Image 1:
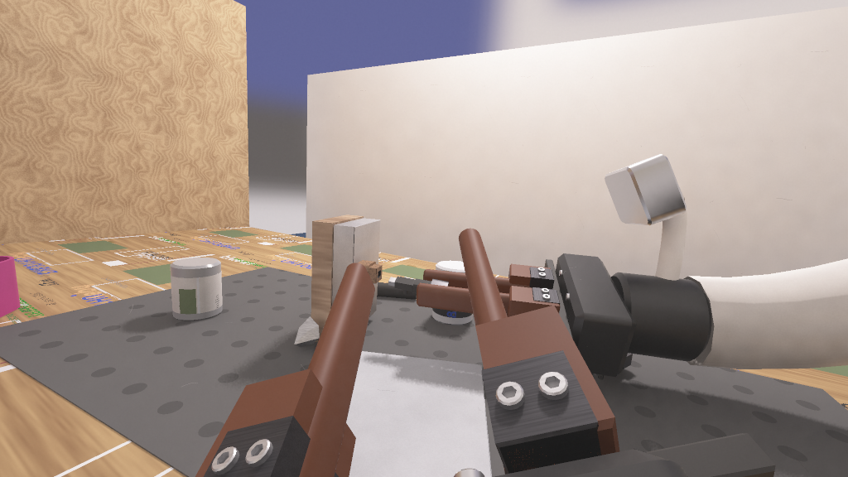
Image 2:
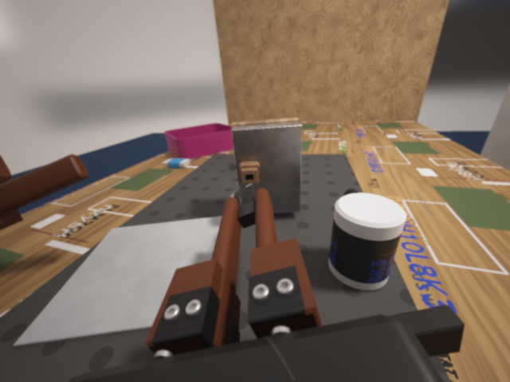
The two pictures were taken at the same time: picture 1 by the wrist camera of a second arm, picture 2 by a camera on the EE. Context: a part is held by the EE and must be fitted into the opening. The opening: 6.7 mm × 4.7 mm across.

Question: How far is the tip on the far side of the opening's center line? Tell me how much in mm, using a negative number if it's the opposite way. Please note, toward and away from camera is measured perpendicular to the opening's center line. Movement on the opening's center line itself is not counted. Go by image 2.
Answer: +4.6

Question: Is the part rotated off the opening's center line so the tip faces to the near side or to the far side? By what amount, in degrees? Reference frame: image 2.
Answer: 3.3° to the near side

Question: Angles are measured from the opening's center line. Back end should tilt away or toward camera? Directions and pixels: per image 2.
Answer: toward

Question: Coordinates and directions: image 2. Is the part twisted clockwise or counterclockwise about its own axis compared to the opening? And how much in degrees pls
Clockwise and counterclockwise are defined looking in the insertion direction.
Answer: Hard to tell from this view: somewhere between 4.0° counterclockwise and 39.0° counterclockwise. A closer look or another angle would help.

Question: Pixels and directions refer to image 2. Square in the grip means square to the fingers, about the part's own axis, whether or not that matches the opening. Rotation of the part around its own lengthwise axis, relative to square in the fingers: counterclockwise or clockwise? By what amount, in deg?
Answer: Hard to tell from this view: probably between 21.0° clockwise and 14.0° counterclockwise. A closer look or another angle would help.

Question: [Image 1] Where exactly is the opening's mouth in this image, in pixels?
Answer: [379, 274]

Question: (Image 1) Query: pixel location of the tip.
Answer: [389, 280]

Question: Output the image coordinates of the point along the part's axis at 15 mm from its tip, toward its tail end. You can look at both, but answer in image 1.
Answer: [407, 284]

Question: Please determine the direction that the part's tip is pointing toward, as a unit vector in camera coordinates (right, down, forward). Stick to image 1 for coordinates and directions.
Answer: [-0.97, -0.16, 0.17]

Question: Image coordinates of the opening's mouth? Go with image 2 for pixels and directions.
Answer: [249, 177]

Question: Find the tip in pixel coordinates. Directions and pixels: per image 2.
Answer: [249, 186]

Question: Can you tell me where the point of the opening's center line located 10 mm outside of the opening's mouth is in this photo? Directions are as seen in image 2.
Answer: [249, 181]

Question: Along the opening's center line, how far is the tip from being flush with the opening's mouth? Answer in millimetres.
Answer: 8.8 mm

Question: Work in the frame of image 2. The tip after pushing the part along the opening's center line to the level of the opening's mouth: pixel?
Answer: [249, 181]

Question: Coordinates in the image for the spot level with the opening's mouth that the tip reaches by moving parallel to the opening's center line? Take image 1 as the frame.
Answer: [379, 279]

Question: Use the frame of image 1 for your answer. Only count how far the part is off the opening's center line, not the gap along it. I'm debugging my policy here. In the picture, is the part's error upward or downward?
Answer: Downward

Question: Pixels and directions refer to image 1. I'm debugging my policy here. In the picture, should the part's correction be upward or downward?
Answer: Upward
